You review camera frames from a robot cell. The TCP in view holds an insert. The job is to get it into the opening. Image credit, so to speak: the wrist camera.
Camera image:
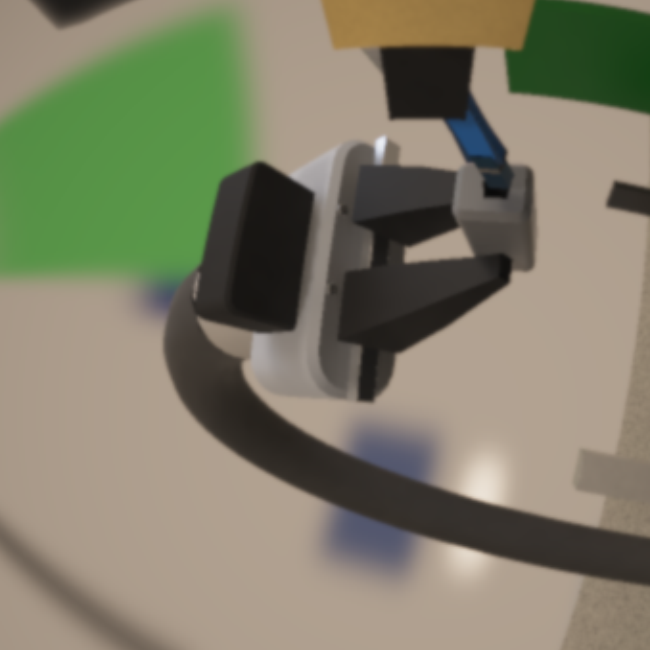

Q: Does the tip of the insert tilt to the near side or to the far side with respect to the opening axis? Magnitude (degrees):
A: Near side, 6°

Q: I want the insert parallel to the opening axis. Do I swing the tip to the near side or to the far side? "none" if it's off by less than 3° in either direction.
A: Far side

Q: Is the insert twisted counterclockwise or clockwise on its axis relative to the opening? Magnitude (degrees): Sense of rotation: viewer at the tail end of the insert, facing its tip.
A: Clockwise, 8°
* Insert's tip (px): [500, 181]
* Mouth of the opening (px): [496, 189]
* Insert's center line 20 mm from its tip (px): [474, 136]
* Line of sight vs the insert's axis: 36°
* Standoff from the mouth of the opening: 4.7 mm
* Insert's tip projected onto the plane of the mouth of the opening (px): [502, 190]
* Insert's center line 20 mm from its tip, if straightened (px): [491, 138]
